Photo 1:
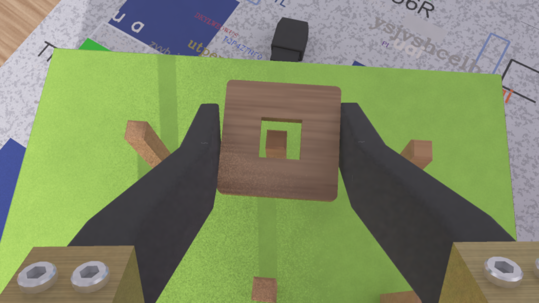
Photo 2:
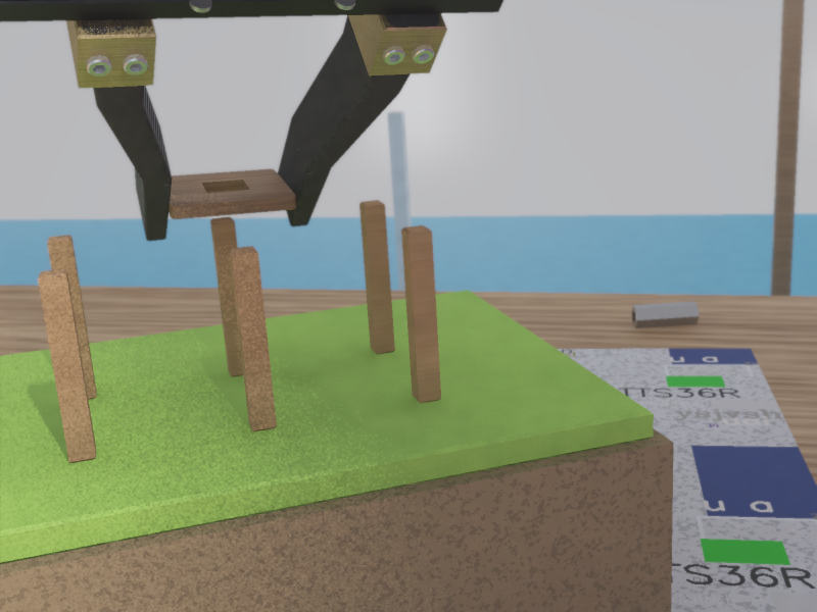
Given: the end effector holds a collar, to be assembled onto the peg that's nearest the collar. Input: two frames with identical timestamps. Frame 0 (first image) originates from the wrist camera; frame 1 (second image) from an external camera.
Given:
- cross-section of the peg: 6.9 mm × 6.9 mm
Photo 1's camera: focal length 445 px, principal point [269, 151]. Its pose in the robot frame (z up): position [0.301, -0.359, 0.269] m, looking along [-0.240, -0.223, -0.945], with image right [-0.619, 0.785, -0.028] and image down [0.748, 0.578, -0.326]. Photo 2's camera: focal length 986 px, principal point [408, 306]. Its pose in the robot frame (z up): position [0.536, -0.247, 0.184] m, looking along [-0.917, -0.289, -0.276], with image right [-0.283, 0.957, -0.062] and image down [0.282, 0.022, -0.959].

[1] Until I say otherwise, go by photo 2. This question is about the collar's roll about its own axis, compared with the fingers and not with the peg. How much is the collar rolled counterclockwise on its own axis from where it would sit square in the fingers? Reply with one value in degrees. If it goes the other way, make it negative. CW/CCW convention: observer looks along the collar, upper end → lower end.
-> -5

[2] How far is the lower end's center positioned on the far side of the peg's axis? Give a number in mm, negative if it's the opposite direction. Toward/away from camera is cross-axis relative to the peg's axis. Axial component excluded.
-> -3.1

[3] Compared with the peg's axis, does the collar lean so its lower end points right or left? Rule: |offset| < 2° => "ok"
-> left

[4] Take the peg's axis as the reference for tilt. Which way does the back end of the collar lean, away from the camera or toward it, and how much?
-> Toward the camera, 6 degrees.

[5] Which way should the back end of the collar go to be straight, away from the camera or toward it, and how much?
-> Away from the camera, 6 degrees.

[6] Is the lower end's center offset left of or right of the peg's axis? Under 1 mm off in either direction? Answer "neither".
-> right

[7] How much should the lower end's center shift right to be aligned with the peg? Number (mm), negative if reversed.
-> -2.0
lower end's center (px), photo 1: [280, 141]
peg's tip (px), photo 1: [276, 138]
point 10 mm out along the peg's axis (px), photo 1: [275, 127]
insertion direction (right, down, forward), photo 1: [0.03, 0.33, 0.94]
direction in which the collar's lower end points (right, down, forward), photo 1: [0.00, 0.22, 0.98]
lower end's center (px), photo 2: [226, 199]
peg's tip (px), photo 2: [222, 218]
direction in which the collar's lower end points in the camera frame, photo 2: [0.00, 0.93, 0.36]
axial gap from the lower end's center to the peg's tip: 6.6 mm
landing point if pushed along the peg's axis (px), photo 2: [228, 220]
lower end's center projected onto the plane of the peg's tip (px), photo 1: [280, 148]
